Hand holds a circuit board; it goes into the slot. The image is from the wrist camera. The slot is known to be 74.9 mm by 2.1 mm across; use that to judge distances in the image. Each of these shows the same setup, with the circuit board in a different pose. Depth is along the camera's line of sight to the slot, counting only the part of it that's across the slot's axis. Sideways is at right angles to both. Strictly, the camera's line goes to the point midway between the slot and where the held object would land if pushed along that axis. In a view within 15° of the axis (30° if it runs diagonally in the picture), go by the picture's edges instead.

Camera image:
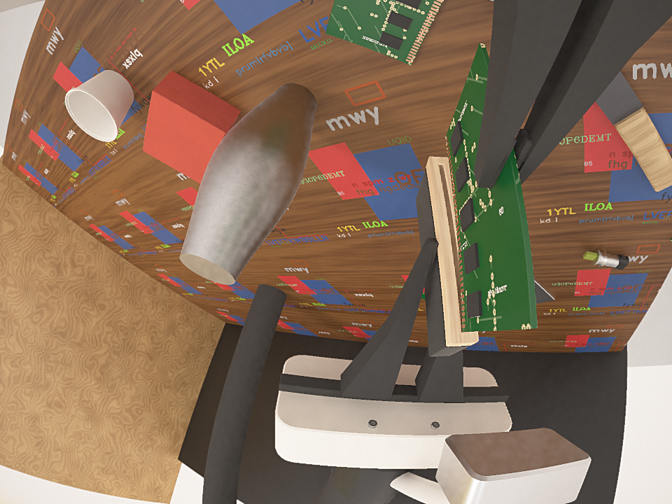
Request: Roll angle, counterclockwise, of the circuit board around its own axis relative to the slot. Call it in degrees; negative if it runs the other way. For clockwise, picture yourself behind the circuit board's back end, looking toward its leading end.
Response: 0

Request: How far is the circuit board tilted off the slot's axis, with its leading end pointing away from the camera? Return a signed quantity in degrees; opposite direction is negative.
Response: 11

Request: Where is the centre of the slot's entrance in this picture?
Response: (453, 238)

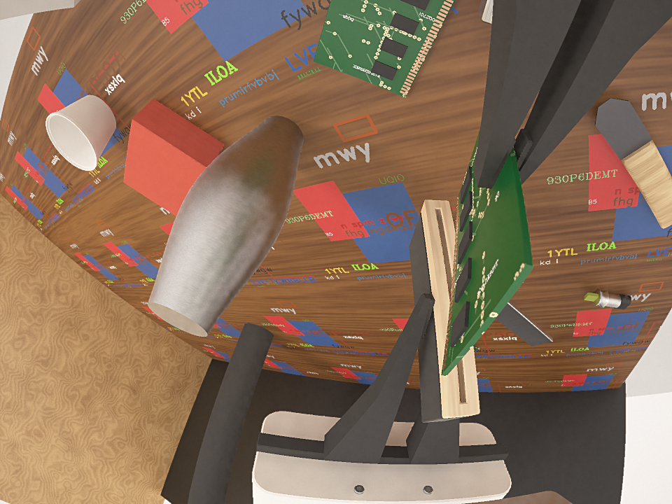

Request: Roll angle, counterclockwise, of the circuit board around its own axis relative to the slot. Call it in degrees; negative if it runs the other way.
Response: -15

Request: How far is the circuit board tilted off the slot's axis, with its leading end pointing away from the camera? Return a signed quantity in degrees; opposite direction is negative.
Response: -7

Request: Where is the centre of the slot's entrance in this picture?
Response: (452, 294)

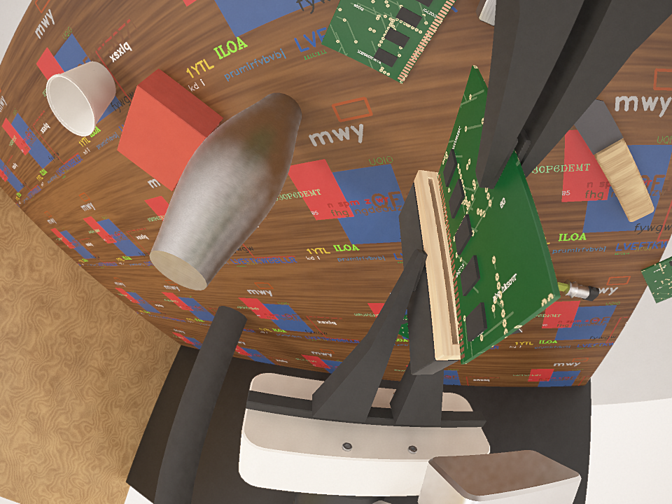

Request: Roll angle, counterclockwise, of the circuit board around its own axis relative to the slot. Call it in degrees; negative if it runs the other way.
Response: -2

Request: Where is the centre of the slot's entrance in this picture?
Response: (443, 249)

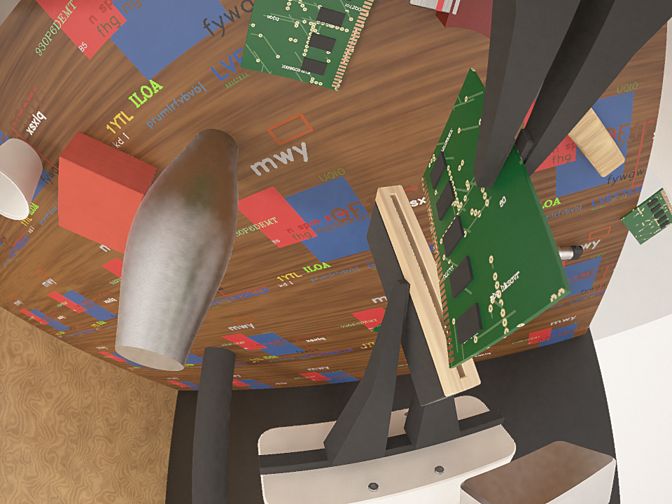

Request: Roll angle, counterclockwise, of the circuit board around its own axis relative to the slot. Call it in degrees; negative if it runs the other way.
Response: -14

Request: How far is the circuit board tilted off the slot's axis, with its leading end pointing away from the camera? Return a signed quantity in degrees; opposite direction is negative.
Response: -3

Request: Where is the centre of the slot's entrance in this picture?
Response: (426, 275)

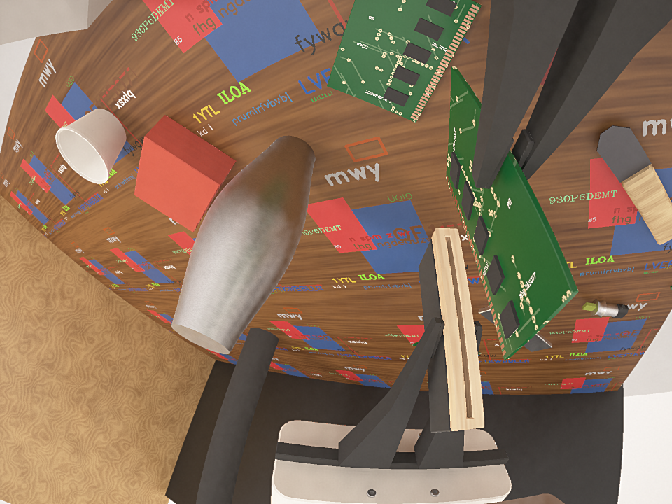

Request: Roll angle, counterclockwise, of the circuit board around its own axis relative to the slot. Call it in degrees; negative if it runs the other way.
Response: 7

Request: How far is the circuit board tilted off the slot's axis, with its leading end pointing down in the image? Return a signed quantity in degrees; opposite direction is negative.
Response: 1

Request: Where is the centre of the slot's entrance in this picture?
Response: (460, 319)

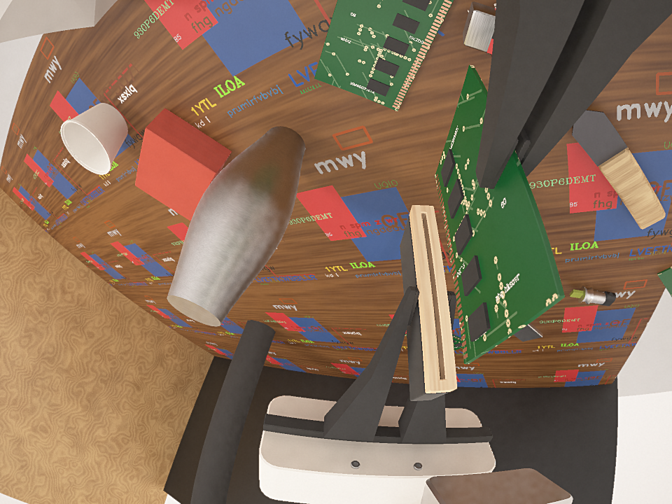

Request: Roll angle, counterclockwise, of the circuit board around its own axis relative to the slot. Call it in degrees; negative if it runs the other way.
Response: 0

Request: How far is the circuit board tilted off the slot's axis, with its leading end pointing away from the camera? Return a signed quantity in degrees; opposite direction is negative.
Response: 0

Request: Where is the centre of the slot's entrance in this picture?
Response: (434, 287)

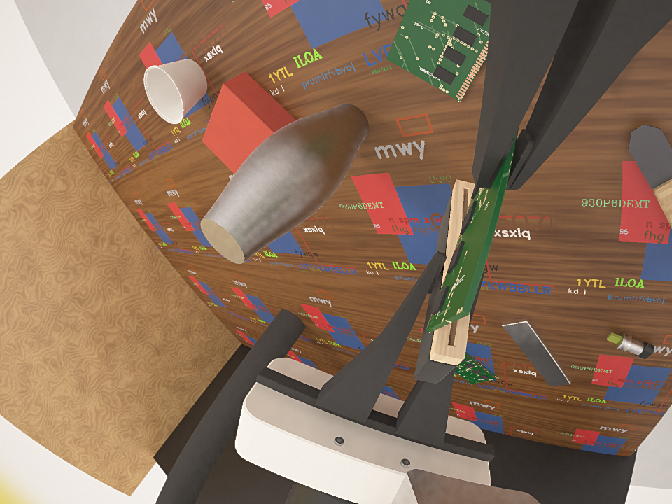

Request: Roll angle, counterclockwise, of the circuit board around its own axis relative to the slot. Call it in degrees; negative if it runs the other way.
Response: -9

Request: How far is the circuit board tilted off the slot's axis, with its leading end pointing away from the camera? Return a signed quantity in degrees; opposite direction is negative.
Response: 18

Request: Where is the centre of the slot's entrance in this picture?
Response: (462, 254)

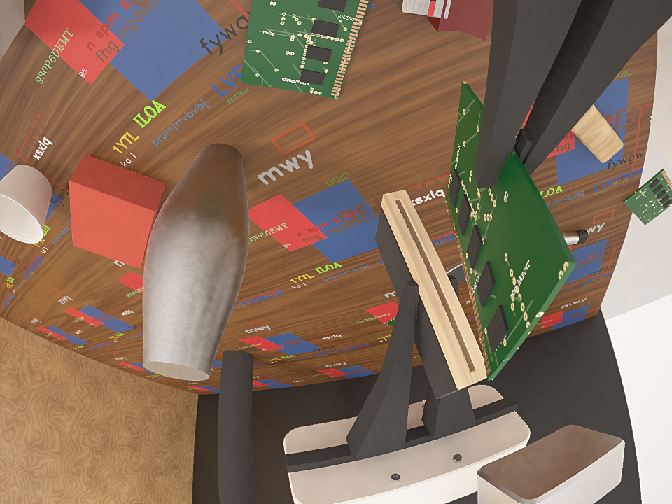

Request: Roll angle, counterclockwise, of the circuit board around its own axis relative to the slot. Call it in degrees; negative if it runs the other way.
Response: -17

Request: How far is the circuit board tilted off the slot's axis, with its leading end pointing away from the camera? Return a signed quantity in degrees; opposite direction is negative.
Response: -6

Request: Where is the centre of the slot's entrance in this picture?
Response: (433, 276)
